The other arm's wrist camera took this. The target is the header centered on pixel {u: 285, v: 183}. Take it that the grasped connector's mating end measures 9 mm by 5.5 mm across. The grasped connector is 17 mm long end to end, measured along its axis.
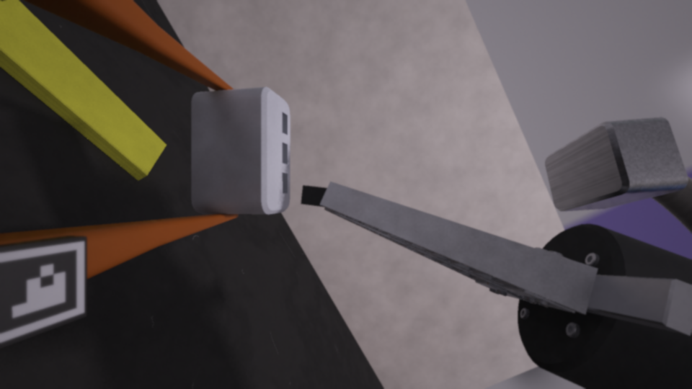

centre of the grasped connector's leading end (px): (303, 194)
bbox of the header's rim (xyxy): [282, 172, 287, 193]
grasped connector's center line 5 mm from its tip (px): (313, 195)
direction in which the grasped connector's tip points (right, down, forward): [-0.97, -0.12, 0.21]
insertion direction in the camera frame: [-0.98, 0.00, 0.20]
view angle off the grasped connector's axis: 70°
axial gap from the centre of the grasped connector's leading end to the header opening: 6 mm
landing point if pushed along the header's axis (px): (291, 194)
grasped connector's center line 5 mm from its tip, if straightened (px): (313, 194)
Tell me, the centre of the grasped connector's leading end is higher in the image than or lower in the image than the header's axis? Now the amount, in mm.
5 mm lower
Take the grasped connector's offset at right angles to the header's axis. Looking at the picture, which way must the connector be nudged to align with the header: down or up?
Up
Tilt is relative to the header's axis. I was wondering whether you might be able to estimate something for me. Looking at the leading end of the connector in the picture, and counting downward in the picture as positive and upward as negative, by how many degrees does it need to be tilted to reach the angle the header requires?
+7°
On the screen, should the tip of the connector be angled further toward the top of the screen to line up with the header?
No
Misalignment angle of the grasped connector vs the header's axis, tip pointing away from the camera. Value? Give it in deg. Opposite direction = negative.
1
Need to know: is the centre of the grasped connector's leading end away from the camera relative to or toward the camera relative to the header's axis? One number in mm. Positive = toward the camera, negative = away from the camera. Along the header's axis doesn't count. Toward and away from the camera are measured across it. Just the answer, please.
-8
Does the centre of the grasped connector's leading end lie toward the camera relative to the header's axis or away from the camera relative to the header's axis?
away
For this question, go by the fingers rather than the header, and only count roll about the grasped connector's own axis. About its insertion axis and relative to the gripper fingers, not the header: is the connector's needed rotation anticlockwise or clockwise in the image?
clockwise
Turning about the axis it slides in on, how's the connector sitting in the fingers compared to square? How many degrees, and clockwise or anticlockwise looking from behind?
14 degrees anticlockwise
